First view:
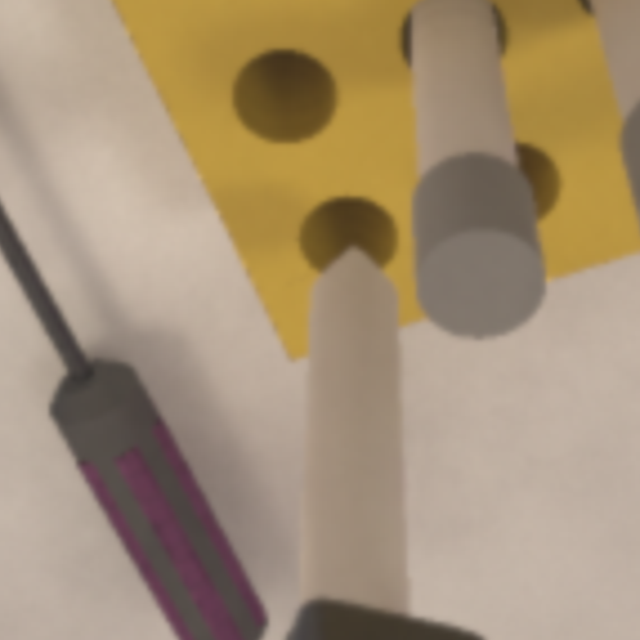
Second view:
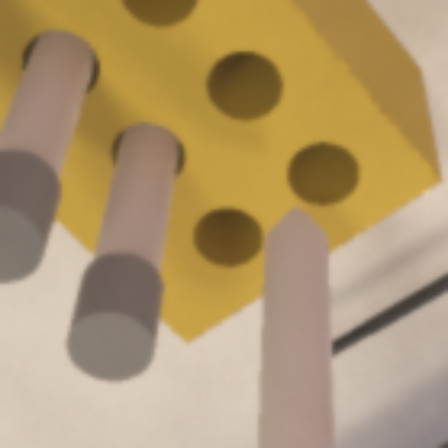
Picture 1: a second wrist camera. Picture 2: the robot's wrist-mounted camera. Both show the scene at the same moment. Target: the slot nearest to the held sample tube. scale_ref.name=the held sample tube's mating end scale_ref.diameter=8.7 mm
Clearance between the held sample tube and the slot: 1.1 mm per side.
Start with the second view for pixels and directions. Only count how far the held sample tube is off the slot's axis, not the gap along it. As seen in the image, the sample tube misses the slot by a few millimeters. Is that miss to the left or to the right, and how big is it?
To the left, 4 mm
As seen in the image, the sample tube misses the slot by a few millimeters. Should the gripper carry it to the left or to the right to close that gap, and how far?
To the right, 4 mm
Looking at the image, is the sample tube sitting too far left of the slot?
Yes
